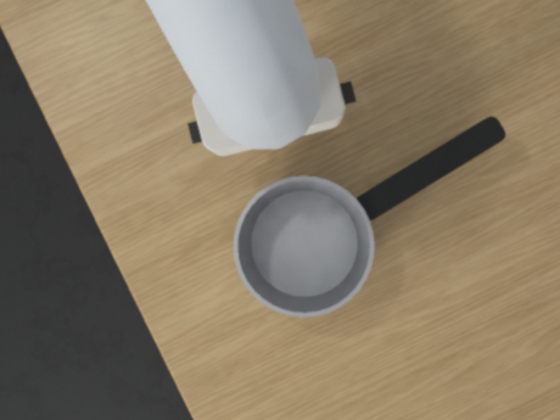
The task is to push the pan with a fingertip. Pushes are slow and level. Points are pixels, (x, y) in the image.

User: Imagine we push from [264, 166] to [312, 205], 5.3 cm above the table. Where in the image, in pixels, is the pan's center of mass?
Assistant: [314, 238]

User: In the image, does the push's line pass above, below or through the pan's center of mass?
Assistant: Above it

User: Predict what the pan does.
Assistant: It slides, and turns clockwise by about 15° (seen from above).
